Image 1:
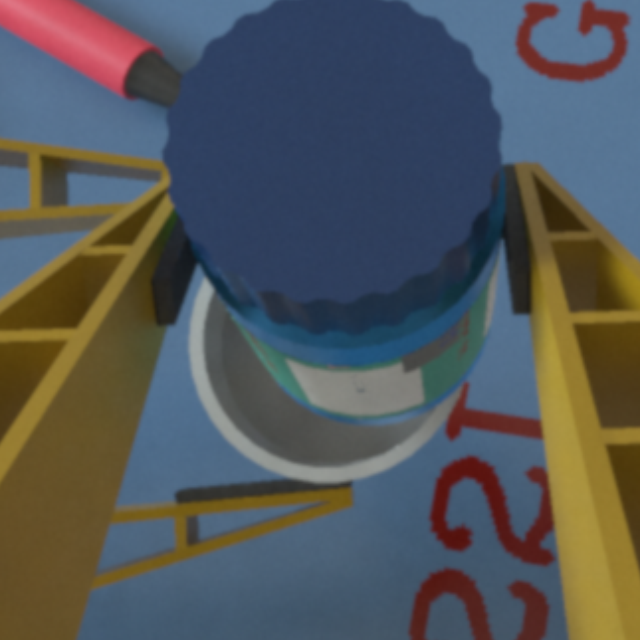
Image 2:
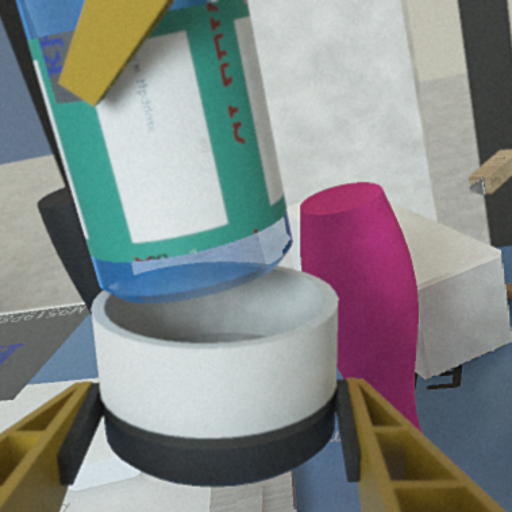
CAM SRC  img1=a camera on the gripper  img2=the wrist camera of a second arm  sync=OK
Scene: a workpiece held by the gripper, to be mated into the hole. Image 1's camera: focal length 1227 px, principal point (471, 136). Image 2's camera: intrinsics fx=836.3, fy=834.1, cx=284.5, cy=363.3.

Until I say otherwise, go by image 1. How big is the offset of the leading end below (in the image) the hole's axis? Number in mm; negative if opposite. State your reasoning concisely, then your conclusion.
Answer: Leading end at (373, 308), hole at (330, 336)
Gap along the axis ≈ 2.7 mm
Pushed straight in, it lands at (375, 309)
Its miss has a component of 26.8 px up in the image
Scale that way ≈ 7.3 px/mm
Offset = 26.8 / 7.3 = 3.7 mm
Final answer: -3.7

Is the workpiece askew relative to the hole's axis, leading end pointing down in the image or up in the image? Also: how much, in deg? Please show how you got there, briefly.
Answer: Leading end at (373, 308)
50 mm back along its center line: (343, 181)
If it were straight, that would be at (336, 270)
The difference has a component of 91.0 px up in the image
At about 10.16 px/mm, that's 91.0 / 10.16 = 9.0 mm
Its tail end leans asin(9.0 / 50) = 10° that way, so its leading end points down in the image
Final answer: down, 10°
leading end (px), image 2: (198, 270)
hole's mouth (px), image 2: (215, 299)
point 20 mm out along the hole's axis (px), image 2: (210, 174)
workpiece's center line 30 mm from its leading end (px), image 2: (153, 83)
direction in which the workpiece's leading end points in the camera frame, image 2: [0.19, 0.90, 0.40]
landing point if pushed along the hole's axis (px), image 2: (199, 286)

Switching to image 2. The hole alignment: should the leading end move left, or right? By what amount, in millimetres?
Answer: right, 2.5 mm

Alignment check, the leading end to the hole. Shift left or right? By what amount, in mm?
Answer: right, 2.5 mm

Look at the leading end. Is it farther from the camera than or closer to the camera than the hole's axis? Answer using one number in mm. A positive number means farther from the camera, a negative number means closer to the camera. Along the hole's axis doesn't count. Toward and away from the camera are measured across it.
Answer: 6.7

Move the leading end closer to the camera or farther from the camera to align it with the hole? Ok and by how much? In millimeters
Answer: closer, 6.7 mm
